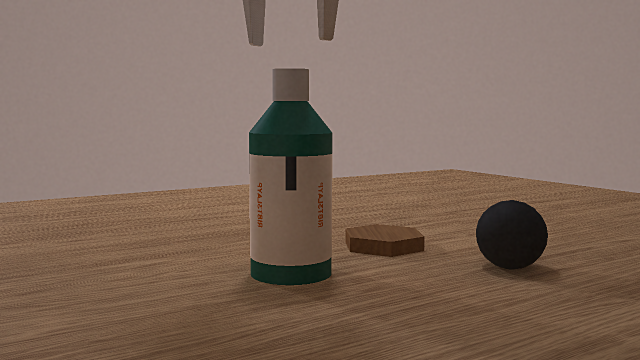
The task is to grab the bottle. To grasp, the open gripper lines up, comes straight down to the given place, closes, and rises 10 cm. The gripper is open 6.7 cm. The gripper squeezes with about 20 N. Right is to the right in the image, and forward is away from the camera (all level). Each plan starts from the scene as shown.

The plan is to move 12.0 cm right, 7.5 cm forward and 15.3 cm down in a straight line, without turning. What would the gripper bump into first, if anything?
Nothing

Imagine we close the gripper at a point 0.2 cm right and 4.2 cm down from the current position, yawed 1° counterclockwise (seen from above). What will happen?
It's held firmly, and lifts cleanly.

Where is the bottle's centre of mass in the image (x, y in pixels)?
[290, 191]

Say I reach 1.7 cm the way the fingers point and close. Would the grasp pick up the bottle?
No

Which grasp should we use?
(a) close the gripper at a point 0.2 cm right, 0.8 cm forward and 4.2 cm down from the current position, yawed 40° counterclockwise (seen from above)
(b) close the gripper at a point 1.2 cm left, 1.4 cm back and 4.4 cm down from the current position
(a)

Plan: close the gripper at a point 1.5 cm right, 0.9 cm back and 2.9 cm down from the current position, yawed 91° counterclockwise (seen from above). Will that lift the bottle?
No.
